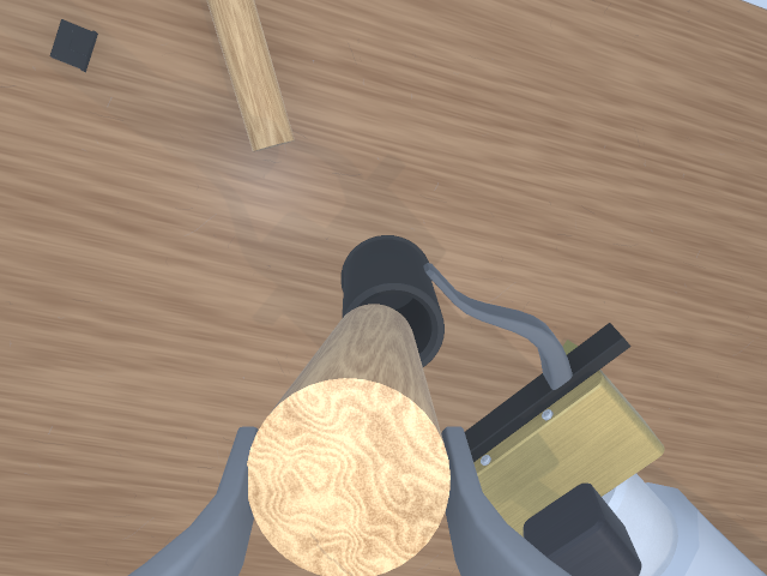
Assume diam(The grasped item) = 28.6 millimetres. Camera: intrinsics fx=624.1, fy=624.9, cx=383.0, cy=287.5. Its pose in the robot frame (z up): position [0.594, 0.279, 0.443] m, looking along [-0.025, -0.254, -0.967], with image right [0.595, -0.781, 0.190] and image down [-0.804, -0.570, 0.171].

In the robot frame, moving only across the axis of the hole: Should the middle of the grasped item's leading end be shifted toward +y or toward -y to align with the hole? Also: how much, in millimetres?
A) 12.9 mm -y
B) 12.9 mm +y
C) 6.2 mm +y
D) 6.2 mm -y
D
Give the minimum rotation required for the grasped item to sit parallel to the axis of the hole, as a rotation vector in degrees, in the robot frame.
[13, -12, 3]
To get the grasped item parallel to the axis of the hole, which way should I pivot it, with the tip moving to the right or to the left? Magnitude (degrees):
left, 1°
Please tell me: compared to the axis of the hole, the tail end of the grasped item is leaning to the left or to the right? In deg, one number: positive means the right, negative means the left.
-1
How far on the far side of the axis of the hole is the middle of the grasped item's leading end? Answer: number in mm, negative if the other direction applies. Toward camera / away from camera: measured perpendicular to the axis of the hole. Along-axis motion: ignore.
-1.2
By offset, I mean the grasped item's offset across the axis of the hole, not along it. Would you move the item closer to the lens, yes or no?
No
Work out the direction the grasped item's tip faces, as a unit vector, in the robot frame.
[0.03, -0.23, -0.97]
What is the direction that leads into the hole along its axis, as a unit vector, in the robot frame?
[0.24, 0.00, -0.97]
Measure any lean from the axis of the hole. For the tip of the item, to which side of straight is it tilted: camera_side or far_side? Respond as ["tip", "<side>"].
["tip", "far_side"]
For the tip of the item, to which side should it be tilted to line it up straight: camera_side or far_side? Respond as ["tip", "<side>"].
["tip", "camera_side"]
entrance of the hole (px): (393, 332)
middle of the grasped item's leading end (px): (373, 345)
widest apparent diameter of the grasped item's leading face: 82 px
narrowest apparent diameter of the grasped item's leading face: 81 px
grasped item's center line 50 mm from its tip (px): (368, 372)
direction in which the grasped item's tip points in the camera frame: [0.01, -0.05, 1.00]
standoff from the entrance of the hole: 11.7 mm
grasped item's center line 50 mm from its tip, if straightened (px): (378, 427)
